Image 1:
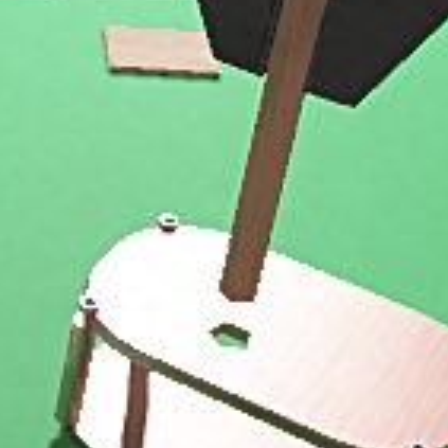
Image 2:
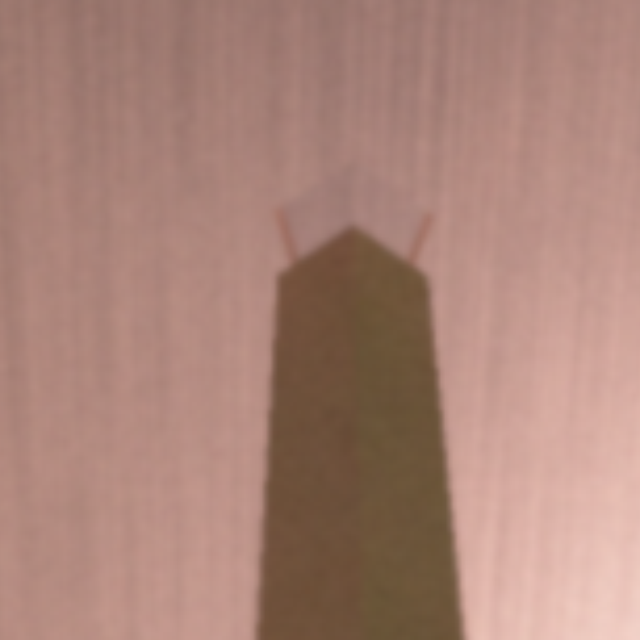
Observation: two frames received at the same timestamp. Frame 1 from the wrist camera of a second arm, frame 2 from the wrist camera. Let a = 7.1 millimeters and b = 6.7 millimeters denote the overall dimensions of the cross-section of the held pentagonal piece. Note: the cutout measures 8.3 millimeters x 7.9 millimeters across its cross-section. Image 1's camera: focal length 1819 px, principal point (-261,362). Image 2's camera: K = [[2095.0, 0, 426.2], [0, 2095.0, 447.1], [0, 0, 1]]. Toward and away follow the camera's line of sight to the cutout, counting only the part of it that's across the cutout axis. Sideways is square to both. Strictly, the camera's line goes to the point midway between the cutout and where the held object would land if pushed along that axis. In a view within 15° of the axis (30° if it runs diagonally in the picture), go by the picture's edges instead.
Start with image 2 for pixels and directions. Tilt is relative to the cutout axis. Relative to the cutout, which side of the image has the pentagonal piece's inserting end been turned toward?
Left
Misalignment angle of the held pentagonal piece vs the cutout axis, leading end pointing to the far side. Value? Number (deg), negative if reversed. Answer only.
0
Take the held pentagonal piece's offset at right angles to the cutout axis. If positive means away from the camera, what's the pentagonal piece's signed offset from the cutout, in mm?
-1.5 mm
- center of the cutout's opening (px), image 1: (230,336)
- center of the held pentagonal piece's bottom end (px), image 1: (238,294)
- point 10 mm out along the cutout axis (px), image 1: (241,294)
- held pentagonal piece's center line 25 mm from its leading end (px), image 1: (265,179)
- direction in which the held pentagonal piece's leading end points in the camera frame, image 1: [-0.01, 0.76, 0.65]
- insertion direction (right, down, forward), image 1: [-0.03, 0.75, 0.66]
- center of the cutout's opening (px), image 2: (352,238)
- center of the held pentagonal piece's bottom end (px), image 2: (352,296)
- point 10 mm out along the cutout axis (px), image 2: (349,318)
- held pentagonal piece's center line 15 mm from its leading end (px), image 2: (355,446)
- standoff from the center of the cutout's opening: 10.9 mm
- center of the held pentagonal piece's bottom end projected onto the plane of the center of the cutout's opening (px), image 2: (356,210)
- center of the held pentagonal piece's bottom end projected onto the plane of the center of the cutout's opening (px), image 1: (226,340)
